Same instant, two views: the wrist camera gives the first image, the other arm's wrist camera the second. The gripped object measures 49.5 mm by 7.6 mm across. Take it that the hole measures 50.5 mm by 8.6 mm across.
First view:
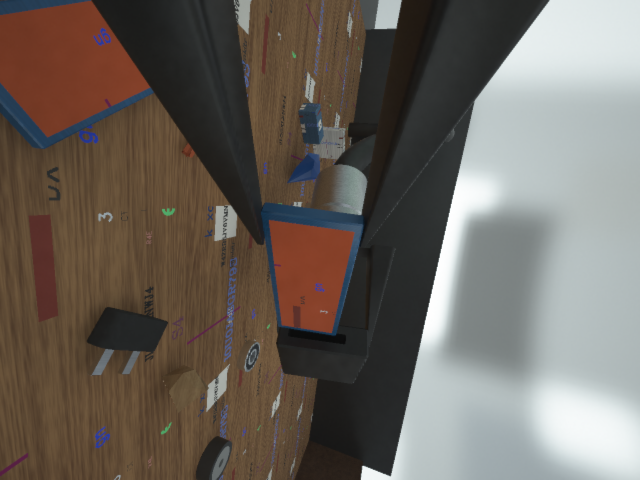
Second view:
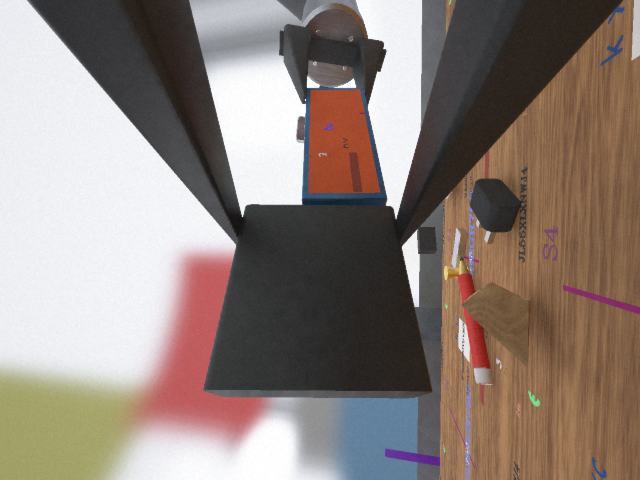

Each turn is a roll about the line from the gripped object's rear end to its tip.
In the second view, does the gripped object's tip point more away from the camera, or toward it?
toward
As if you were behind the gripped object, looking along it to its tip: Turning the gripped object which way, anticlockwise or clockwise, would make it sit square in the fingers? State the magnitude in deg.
anticlockwise, 8°
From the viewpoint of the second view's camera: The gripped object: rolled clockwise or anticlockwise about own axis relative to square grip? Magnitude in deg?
anticlockwise, 8°
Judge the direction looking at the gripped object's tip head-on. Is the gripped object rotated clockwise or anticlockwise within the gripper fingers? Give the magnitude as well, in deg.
anticlockwise, 8°
